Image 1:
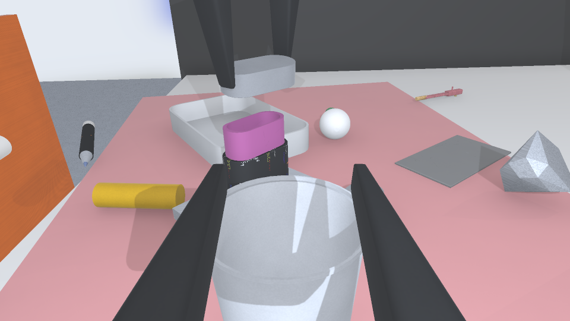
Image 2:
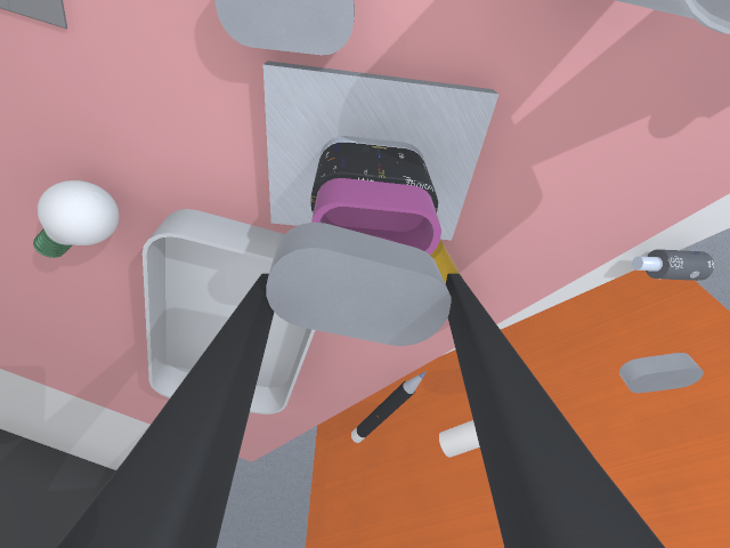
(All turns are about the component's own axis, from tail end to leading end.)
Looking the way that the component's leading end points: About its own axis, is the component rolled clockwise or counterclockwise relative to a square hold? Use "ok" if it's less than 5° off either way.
Clockwise
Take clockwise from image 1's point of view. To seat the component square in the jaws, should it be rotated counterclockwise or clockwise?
Counterclockwise
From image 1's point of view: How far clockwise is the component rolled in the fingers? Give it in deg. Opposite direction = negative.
18.3
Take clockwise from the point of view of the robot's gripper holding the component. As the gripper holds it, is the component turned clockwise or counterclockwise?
Clockwise
